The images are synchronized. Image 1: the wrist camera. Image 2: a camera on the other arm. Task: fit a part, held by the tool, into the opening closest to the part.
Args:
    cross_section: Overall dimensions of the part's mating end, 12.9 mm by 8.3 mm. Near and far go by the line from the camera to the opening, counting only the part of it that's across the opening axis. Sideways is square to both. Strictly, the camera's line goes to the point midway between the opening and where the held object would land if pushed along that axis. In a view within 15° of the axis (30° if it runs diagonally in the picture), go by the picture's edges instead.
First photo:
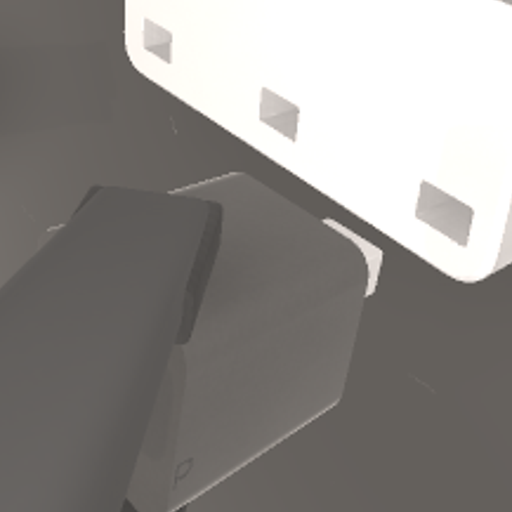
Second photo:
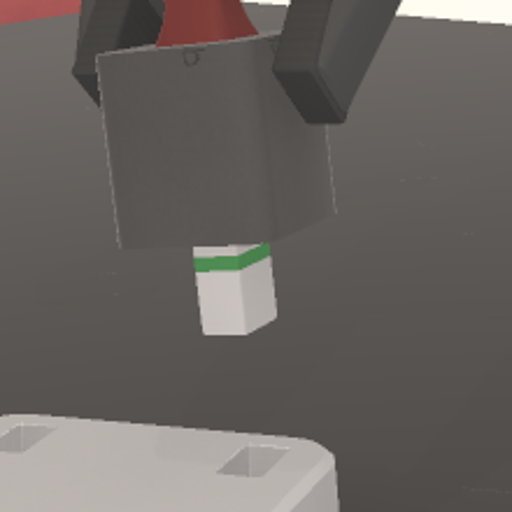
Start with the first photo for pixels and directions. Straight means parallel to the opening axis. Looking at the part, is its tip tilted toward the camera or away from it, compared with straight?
away
